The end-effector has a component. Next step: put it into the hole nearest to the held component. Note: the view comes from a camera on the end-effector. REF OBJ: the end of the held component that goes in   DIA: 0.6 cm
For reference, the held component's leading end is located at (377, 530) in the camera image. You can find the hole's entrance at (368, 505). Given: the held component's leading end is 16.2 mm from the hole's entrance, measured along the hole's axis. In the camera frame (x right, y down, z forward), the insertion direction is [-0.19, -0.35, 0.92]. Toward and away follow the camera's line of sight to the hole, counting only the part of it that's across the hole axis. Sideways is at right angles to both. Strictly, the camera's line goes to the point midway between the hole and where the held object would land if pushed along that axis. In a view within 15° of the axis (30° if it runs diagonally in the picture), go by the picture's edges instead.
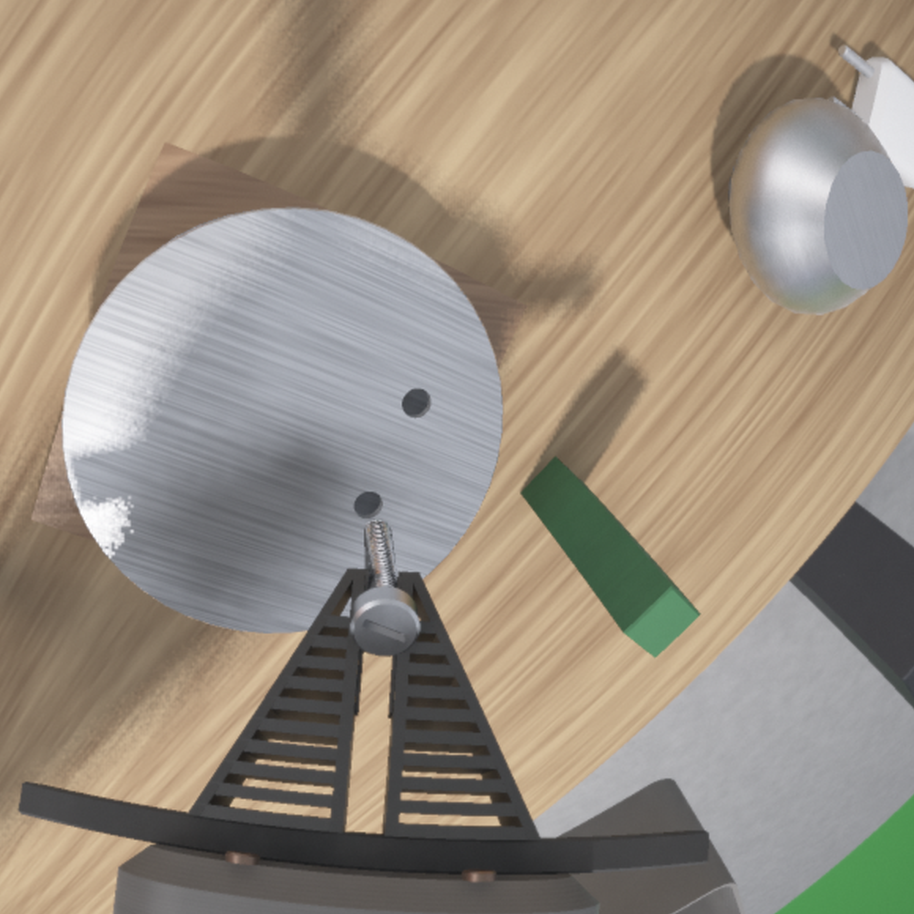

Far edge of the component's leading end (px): (383, 541)
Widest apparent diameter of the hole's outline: 30 px
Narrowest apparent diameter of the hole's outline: 26 px
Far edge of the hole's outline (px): (375, 516)
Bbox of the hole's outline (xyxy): [353, 491, 382, 518]
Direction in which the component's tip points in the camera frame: [0.03, -0.33, 0.94]
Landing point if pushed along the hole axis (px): (360, 501)
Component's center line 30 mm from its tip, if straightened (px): (419, 603)
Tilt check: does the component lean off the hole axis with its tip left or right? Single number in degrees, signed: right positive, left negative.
10
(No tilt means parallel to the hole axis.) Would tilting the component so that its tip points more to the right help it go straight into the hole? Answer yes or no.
no
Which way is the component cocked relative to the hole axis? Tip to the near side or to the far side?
Far side
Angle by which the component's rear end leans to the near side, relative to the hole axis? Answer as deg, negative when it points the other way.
7
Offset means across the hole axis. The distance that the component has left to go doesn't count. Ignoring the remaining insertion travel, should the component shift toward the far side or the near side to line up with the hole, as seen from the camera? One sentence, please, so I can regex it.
It should shift toward the far side.
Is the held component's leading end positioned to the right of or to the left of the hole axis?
Left
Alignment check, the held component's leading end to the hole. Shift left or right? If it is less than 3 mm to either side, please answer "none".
none
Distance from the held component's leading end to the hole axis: 2.2 mm
